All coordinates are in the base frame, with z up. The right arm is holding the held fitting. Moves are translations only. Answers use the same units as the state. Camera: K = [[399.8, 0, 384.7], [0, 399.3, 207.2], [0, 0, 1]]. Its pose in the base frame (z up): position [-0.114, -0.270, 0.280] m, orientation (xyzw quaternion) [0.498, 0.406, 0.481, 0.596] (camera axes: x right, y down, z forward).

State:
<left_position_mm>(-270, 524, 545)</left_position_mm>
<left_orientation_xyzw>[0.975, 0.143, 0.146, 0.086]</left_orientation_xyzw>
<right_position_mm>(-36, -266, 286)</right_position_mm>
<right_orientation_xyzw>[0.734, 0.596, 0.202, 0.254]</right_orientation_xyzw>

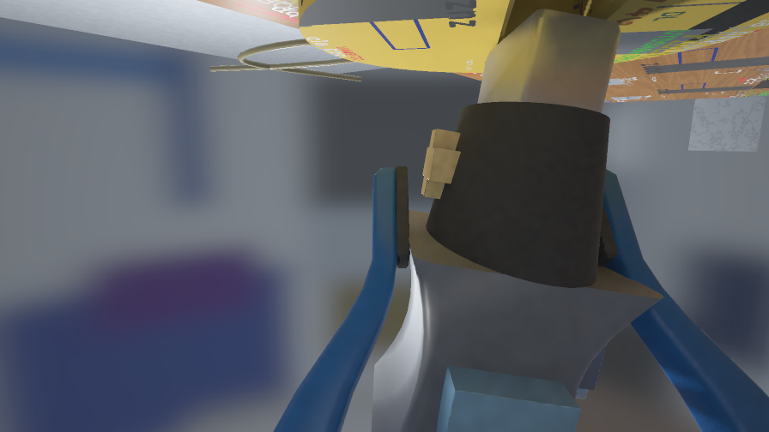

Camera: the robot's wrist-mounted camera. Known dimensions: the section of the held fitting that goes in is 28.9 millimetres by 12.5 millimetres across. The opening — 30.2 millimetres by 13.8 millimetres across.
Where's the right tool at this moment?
(-36, -266, 286)
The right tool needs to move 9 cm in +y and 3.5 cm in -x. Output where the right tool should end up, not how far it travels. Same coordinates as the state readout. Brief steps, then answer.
Now at (-36, -266, 286)
Move by (-35, 90, 0)
x: -36 - 35 = -71
y: -266 + 90 = -176
z: 286 + 0 = 286
Final answer: (-71, -176, 286)
